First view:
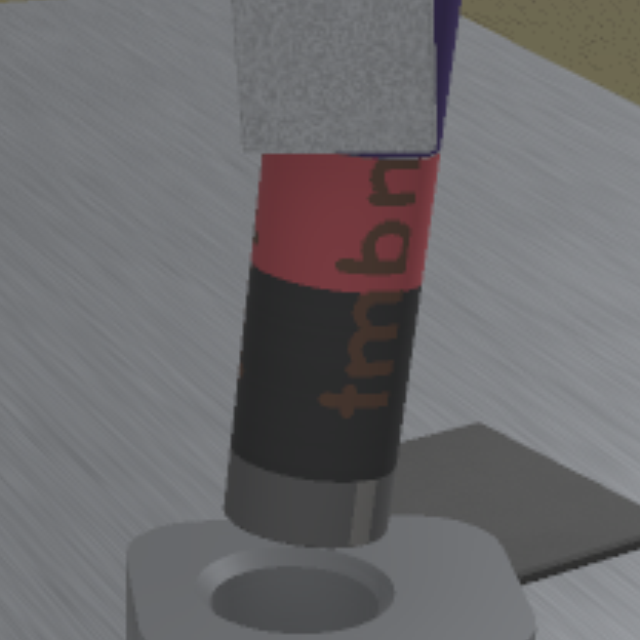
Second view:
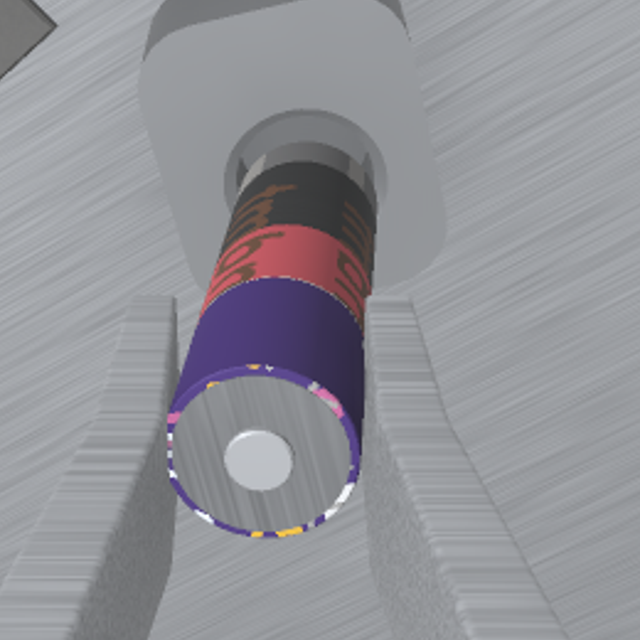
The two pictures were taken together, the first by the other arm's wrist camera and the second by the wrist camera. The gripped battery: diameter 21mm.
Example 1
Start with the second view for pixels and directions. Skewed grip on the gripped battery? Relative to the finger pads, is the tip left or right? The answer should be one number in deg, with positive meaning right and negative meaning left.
5
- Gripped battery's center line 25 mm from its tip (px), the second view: (294, 275)
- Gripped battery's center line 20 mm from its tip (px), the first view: (324, 367)
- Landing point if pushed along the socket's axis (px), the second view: (306, 179)
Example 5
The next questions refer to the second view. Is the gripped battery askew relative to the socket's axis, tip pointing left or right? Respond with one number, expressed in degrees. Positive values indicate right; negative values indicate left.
5
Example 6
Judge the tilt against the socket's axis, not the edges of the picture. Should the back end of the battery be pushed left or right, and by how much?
Right, 5°
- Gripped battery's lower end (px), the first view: (305, 520)
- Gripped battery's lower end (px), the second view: (307, 206)
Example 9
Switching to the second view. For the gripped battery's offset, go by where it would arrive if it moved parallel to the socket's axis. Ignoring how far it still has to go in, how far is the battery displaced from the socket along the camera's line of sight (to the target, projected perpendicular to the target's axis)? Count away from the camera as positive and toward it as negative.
-1.0 mm
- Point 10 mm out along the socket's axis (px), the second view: (307, 213)
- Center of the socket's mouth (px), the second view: (305, 185)
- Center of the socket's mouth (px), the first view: (295, 588)
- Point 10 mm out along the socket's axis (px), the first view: (297, 517)
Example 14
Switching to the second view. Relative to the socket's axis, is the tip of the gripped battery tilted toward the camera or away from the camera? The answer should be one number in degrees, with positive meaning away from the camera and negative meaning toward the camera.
5
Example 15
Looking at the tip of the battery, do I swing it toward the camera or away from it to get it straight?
Toward
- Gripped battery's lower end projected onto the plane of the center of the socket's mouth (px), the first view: (303, 589)
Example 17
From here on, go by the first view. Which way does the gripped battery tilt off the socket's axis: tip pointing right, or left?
Left
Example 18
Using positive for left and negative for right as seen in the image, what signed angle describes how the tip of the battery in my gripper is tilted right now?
5°
